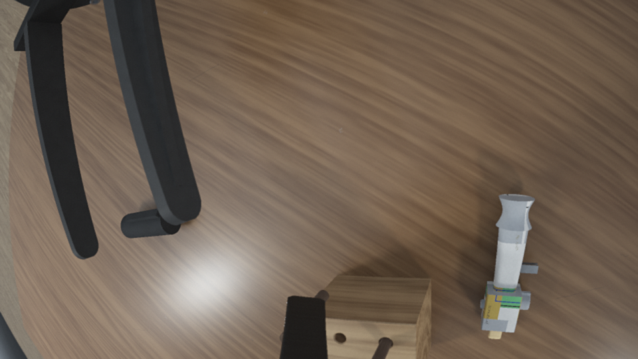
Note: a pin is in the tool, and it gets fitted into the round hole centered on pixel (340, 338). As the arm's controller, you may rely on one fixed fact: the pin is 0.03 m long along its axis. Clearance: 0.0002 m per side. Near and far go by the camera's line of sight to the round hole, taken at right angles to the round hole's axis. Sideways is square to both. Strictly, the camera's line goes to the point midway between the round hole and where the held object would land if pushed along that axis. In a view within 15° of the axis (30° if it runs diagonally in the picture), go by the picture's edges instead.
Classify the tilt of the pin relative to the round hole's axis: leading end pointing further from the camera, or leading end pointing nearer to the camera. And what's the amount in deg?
Unclear from this view: probably between 18° nearer and 15° further. A closer look or another angle would help.
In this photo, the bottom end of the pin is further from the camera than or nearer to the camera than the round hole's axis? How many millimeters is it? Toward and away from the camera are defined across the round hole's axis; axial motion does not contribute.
12.4 mm nearer
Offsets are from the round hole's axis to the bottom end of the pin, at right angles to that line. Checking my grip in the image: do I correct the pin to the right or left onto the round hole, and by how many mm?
Right, 14.3 mm
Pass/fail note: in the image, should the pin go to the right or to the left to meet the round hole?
To the right
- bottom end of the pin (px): [323, 295]
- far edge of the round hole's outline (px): [336, 341]
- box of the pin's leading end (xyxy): [318, 289, 329, 300]
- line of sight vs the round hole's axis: 40°
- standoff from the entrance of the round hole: 1.4 mm
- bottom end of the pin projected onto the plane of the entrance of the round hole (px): [325, 293]
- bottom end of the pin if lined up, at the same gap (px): [338, 340]
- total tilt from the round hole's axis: 3°
